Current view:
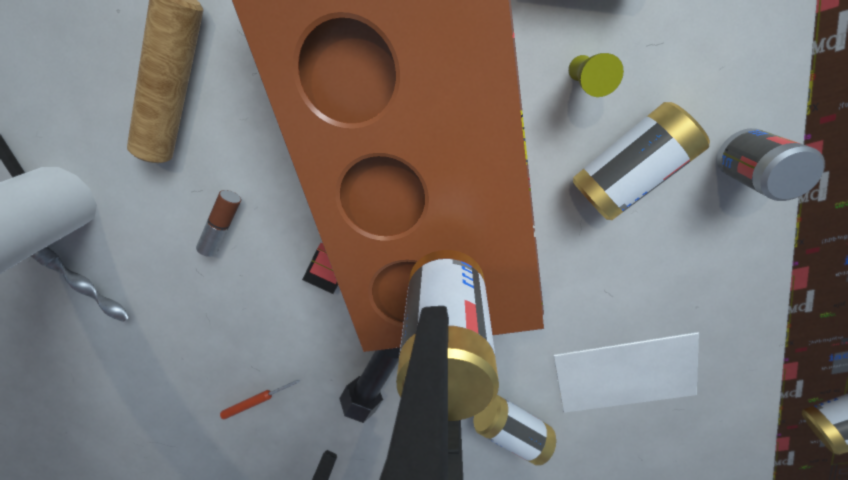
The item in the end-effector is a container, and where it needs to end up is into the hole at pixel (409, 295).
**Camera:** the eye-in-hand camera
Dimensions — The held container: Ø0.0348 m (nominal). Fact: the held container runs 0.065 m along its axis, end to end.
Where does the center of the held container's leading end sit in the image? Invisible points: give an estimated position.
(446, 279)
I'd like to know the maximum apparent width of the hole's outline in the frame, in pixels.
76 px
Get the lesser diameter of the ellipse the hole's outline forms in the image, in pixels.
62 px
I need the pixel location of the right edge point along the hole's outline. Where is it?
(447, 299)
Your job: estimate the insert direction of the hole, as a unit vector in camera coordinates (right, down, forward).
[0.06, -0.47, 0.88]
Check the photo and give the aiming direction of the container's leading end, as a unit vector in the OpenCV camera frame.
[0.04, -0.50, 0.87]
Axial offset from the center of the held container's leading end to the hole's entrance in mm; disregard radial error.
13.9 mm
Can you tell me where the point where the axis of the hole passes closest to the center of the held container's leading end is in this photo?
(406, 311)
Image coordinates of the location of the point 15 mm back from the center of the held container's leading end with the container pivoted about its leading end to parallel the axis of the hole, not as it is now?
(446, 298)
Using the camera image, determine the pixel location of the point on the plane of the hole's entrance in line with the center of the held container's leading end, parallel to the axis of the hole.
(446, 263)
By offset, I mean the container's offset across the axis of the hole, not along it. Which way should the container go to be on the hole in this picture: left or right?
left
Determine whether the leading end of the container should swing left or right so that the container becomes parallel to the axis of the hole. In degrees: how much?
Right, 1°
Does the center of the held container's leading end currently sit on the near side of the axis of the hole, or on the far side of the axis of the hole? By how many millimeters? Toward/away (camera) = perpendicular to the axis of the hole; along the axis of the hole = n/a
Near side, 21.4 mm
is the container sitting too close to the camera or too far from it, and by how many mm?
too close to the camera, 21.4 mm
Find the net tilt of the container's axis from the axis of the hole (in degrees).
2°
